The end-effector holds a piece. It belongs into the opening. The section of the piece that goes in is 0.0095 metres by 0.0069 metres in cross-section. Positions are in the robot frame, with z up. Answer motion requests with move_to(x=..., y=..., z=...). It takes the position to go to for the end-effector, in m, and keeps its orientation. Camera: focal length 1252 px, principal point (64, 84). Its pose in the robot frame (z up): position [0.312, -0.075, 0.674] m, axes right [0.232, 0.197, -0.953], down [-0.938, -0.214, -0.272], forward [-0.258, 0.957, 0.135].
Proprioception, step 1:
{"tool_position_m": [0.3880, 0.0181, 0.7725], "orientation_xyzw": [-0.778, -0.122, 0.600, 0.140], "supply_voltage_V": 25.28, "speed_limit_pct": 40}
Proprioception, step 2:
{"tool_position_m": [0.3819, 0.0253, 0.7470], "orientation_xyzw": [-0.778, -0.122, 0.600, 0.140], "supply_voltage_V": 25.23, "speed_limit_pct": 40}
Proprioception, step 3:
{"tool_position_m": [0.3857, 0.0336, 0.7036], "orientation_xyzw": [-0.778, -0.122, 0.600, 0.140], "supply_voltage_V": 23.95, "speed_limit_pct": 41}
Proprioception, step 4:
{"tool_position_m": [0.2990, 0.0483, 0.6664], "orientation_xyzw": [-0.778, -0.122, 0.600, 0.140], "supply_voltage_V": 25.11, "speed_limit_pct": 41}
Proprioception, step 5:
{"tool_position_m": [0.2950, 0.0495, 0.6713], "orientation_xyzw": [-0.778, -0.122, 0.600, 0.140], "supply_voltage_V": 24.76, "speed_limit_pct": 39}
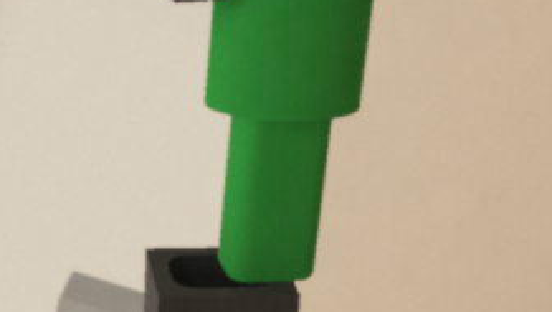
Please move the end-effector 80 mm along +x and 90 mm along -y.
move_to(x=0.3750, y=-0.0405, z=0.6713)
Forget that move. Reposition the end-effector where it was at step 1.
move_to(x=0.3880, y=0.0181, z=0.7725)
